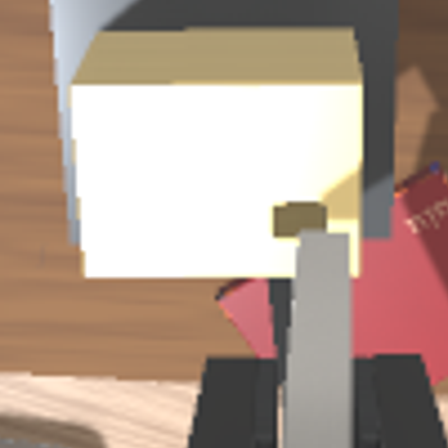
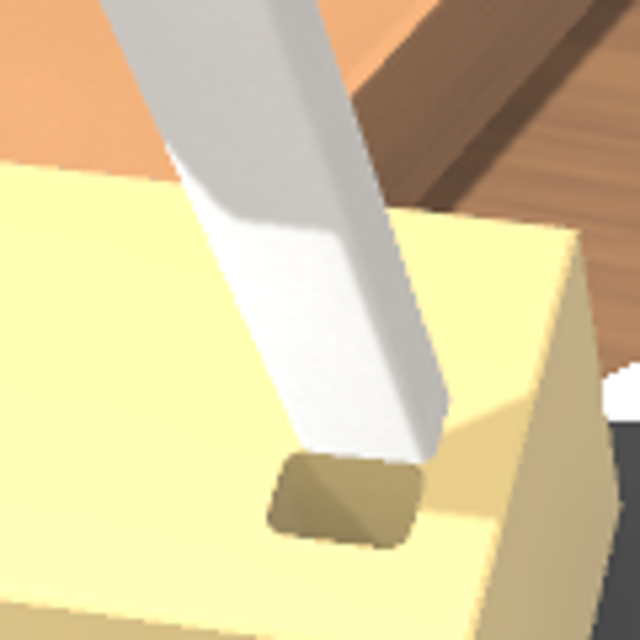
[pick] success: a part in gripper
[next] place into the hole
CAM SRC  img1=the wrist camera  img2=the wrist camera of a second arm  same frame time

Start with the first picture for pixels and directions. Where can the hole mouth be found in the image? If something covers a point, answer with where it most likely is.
(299, 221)
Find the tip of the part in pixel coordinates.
(324, 245)
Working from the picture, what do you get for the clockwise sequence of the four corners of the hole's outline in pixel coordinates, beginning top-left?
(270, 202), (327, 202), (327, 239), (270, 239)
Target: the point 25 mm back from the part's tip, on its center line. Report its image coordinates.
(321, 316)
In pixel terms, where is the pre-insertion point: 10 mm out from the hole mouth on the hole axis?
(299, 244)
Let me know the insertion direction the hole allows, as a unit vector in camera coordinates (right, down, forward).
[0.02, -0.42, 0.91]
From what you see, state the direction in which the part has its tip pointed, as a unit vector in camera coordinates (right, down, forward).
[0.06, -0.43, 0.90]
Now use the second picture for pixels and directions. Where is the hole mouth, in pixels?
(345, 498)
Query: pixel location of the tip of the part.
(375, 419)
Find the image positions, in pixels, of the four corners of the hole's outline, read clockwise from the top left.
(287, 446), (430, 465), (406, 552), (260, 532)
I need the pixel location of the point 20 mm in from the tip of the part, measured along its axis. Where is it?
(289, 200)
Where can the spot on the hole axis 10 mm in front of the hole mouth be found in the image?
(313, 408)
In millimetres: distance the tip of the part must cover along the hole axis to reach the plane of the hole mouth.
10.0 mm
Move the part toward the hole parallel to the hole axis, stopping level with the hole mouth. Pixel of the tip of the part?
(404, 509)
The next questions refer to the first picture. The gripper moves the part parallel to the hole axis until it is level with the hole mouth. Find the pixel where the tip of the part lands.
(322, 221)
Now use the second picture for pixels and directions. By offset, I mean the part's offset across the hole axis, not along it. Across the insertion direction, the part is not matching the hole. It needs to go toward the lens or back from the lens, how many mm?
Back from the lens, 2.1 mm.
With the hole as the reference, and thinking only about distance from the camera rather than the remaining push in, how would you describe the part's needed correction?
Further from the camera
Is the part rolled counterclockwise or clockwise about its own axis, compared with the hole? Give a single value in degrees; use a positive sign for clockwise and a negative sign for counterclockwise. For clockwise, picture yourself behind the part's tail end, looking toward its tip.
-0.1
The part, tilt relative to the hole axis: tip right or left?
right
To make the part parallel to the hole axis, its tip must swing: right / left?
left
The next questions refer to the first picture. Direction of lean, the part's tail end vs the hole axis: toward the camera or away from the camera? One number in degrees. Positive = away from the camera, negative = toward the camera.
0.6
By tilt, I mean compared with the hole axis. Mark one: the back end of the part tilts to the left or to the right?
left
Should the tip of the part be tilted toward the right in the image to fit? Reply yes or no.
no
